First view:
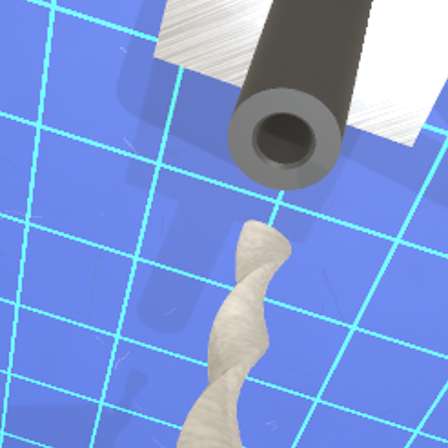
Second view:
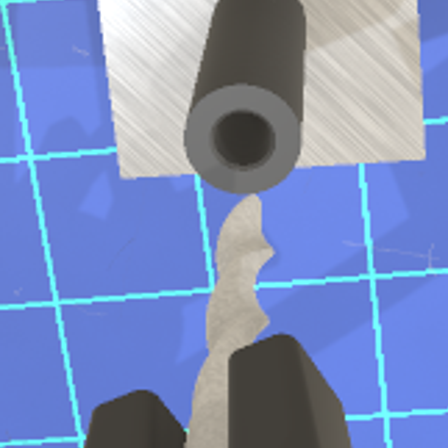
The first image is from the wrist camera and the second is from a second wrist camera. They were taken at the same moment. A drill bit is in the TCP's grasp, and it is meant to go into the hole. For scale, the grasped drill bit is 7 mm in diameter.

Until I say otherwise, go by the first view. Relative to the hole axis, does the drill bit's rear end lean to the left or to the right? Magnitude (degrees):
0 degrees
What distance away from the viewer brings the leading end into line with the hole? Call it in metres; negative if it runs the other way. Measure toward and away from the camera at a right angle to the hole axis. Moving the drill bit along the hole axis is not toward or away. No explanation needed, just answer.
0.002
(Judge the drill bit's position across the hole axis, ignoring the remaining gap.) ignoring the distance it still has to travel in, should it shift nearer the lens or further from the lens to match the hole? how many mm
further from the lens, 2 mm
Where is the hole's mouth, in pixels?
[283, 141]
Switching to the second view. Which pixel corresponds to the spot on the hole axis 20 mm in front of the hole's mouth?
[234, 196]
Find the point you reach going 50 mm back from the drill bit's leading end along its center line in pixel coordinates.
[224, 432]
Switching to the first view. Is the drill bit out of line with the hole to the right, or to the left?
right
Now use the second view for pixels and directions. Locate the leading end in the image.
[248, 218]
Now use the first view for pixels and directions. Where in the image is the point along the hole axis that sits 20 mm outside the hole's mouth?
[260, 222]
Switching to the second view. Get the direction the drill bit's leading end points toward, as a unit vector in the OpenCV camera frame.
[0.04, -0.35, 0.94]
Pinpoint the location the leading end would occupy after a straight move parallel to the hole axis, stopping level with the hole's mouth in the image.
[257, 147]
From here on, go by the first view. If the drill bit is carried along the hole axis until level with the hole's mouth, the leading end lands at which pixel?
[295, 133]
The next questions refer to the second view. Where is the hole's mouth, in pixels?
[242, 140]
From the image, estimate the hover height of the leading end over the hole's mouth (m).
0.025 m
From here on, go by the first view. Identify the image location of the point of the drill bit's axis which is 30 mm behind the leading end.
[222, 400]
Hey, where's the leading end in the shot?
[267, 236]
